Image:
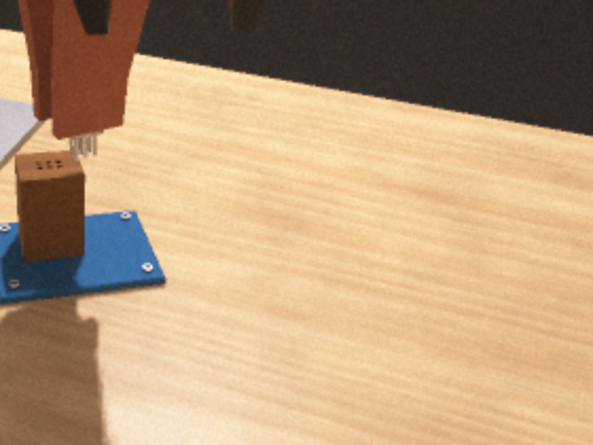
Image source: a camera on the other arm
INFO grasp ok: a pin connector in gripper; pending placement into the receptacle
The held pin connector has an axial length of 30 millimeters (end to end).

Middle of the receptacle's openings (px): [49, 164]
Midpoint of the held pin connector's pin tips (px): [83, 155]
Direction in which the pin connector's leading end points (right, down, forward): [-0.01, 0.91, 0.42]
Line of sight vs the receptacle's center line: 60°
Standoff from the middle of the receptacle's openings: 8.7 mm
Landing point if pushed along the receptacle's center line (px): [83, 177]

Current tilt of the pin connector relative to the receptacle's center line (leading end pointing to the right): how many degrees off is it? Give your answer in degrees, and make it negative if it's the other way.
1

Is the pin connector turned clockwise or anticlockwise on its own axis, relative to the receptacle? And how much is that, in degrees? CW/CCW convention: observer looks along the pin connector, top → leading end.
Hard to tell from this view: somewhere between 2° clockwise and 39° anticlockwise. A closer look or another angle would help.

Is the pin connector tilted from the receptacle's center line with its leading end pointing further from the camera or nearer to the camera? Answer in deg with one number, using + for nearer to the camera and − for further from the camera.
7

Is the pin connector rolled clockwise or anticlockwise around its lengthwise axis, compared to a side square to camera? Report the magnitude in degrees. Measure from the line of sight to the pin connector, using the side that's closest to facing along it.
Can't tell exactly from this view: somewhere between 12° anticlockwise and 53° anticlockwise. I'd look again from closer, or from another side.

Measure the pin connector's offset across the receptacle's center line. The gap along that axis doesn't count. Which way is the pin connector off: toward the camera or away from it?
Toward the camera, 9.0 mm.

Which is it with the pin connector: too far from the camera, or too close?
Too close to the camera, 9.0 mm.
